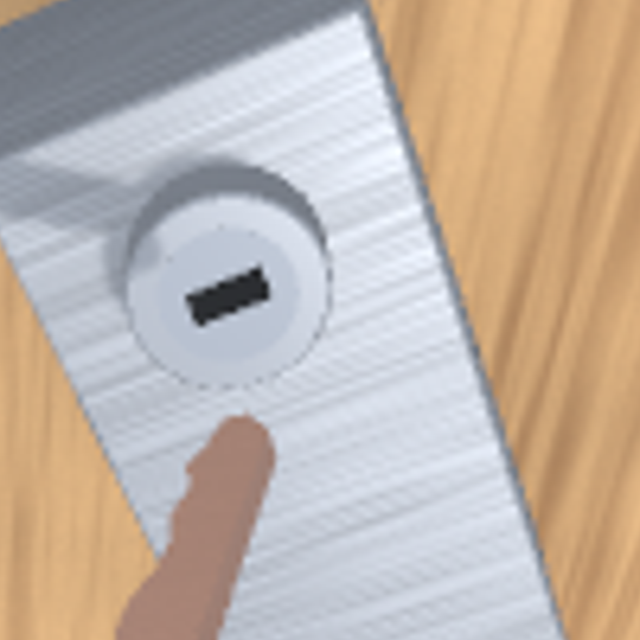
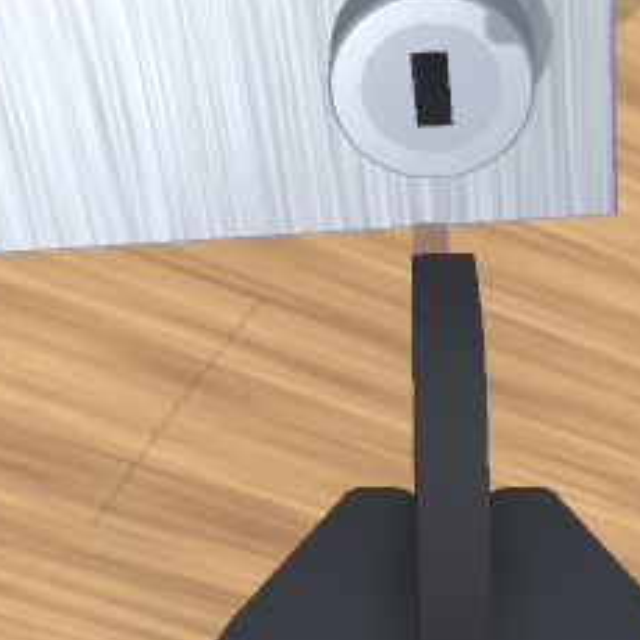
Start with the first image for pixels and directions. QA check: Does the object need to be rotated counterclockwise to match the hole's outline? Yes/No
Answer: Yes
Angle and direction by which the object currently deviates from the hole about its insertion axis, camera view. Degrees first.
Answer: 4.2° clockwise
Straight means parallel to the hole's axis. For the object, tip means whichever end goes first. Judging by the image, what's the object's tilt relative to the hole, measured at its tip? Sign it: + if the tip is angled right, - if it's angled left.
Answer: 13.6°
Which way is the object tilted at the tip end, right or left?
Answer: Right
